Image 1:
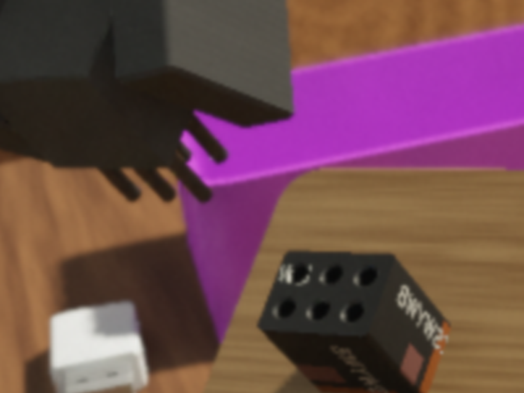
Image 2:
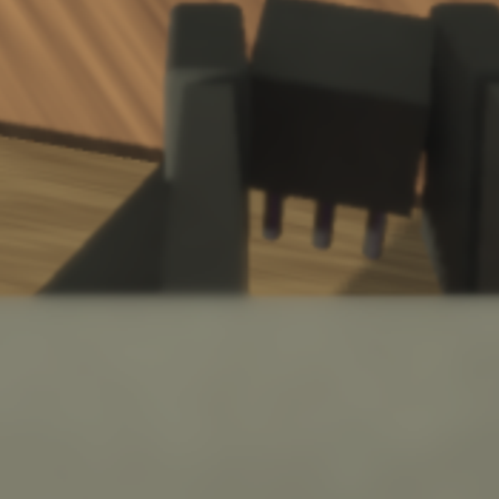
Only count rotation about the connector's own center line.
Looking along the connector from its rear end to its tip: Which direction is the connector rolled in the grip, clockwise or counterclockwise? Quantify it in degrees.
clockwise, 12°
